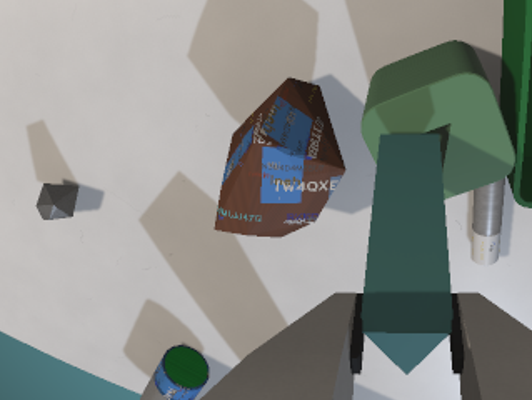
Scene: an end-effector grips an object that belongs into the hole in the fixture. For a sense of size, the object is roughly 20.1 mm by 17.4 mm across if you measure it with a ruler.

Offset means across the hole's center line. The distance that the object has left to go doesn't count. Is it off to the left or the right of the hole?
left

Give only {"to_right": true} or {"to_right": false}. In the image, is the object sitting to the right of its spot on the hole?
{"to_right": false}

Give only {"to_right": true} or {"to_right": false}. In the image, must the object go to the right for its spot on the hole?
{"to_right": true}

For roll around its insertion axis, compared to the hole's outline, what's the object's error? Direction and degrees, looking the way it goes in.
Clockwise 23°

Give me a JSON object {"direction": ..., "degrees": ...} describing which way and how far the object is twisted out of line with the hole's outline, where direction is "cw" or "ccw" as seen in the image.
{"direction": "cw", "degrees": 23}

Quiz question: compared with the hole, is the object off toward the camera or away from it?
Toward it

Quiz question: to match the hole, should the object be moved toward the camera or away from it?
Away from it

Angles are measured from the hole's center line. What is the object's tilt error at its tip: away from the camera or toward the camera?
The tip is off by 5° toward the camera.

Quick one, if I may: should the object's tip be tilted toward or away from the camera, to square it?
Away
